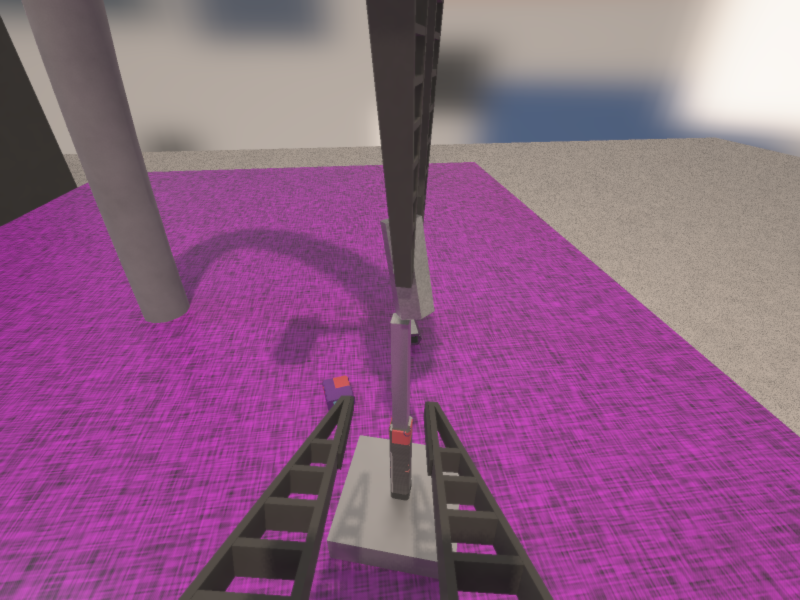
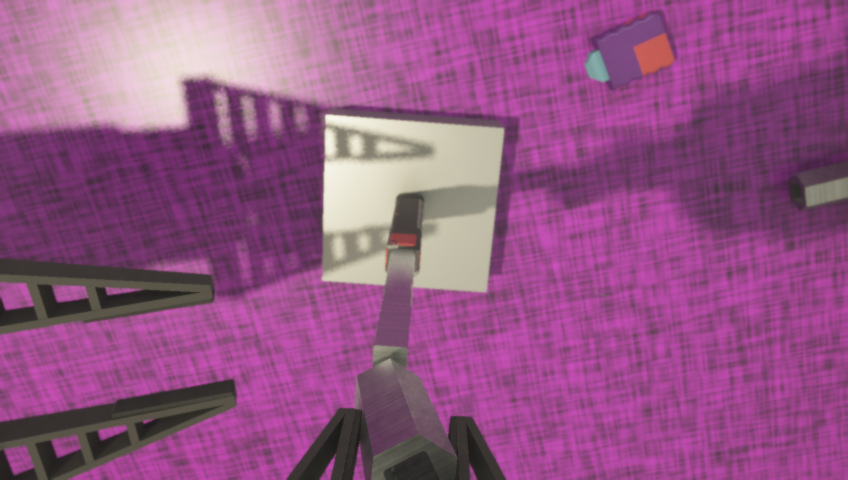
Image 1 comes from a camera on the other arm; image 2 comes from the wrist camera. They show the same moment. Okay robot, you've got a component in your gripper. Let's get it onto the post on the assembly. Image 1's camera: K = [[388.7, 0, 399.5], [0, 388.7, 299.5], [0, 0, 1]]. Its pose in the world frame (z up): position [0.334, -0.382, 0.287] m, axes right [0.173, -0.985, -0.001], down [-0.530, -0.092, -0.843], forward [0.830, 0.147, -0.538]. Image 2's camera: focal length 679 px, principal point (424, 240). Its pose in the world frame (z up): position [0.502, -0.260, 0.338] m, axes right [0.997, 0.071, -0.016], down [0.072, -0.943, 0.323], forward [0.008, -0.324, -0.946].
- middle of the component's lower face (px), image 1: (415, 312)
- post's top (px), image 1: (401, 318)
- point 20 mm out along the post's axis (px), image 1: (401, 285)
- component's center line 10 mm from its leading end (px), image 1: (412, 294)
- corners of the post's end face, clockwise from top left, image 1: (393, 312), (411, 314), (408, 325), (390, 323)
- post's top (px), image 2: (389, 361)
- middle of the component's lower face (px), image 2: (386, 393)
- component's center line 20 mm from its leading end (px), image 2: (396, 423)
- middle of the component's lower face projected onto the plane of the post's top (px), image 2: (388, 384)
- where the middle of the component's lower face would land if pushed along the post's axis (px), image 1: (414, 320)
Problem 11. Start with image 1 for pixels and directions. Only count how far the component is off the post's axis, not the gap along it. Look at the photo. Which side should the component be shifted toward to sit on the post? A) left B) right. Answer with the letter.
A
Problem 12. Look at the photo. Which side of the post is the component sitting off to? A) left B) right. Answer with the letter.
B
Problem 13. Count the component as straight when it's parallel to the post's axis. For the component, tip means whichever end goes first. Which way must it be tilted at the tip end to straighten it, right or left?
left
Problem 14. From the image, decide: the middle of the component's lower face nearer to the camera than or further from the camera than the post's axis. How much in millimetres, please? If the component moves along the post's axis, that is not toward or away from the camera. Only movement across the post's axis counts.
nearer, 1.2 mm
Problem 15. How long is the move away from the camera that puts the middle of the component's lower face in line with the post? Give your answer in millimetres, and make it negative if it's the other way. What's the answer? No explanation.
+1.2
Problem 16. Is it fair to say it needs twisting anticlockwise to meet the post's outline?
No
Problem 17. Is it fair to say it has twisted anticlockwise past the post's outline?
Yes
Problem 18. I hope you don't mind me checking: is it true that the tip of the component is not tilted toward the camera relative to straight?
No
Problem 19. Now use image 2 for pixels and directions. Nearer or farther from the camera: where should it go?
nearer
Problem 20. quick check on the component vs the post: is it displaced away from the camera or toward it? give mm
away from the camera, 7.2 mm
